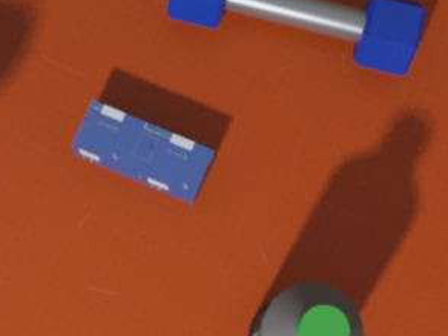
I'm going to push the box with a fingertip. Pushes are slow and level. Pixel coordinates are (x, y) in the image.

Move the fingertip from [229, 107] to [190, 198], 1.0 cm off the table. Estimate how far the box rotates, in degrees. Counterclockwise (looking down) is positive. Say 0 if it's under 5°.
-40
